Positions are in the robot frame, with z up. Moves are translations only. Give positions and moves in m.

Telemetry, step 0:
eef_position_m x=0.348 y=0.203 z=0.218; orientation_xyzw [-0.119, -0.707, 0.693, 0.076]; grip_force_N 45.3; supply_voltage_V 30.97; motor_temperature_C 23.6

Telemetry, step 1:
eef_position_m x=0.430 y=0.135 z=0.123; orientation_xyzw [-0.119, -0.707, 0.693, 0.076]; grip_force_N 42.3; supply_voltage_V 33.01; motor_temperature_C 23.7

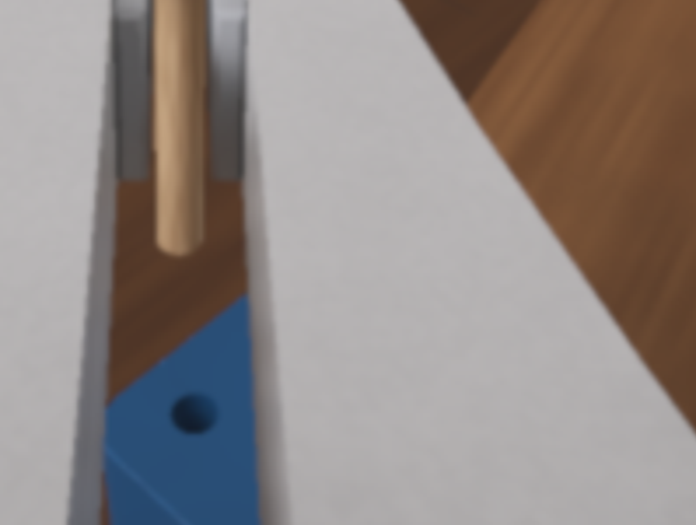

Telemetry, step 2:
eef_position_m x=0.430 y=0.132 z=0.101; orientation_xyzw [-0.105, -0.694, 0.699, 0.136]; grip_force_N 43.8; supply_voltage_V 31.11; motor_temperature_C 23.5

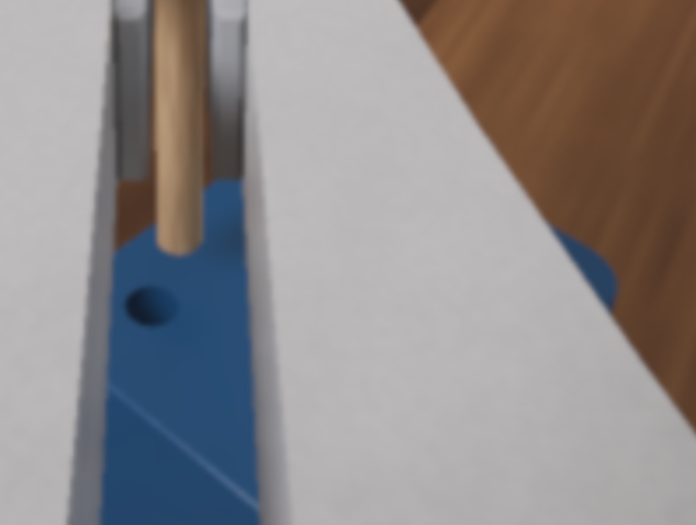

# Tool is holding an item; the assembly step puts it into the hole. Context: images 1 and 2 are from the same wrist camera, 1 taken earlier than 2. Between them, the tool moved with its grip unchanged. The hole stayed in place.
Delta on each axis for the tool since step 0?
x=0.082 y=-0.071 z=-0.117
